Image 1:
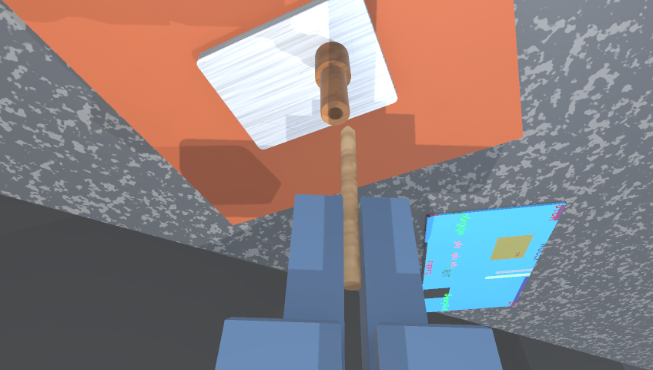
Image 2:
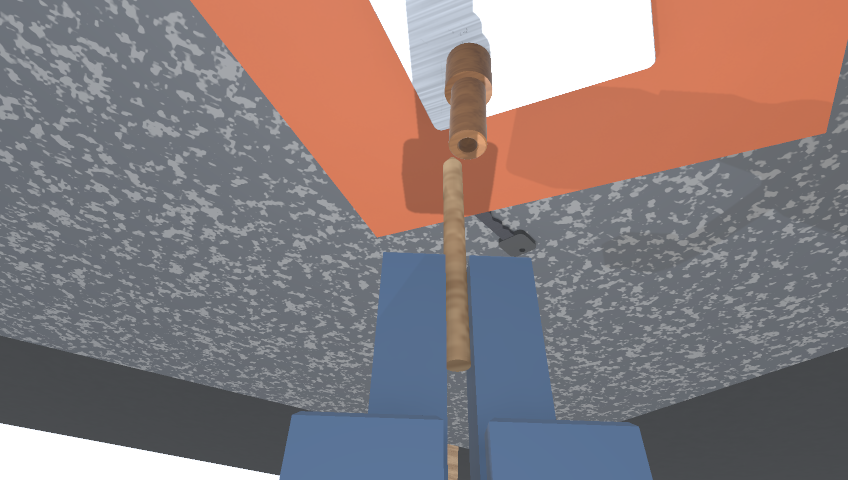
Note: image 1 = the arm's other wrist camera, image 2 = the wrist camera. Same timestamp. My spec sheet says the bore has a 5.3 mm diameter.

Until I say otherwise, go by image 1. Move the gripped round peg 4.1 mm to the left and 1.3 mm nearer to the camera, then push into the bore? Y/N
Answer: No. Tilt the gripped round peg's back end 3° to the right and 2° nearer to the camera, pivoting on its tip. Then make that move, and push it straight in.
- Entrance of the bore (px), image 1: (335, 114)
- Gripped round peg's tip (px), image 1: (347, 127)
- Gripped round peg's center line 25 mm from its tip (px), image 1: (349, 180)
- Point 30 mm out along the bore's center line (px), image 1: (338, 173)
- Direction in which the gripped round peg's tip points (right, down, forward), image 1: [0.02, -0.76, 0.65]
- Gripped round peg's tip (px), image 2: (452, 158)
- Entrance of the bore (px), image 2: (467, 146)
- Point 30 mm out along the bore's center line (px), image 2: (466, 229)
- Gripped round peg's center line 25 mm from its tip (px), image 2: (454, 228)
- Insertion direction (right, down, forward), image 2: [0.06, -0.78, 0.62]
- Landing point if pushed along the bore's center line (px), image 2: (452, 142)
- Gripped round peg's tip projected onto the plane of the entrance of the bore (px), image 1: (346, 116)

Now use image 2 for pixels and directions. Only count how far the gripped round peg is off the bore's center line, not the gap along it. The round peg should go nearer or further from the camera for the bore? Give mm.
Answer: Further, 1.1 mm.

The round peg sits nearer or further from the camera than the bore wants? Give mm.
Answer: Nearer, 1.1 mm.
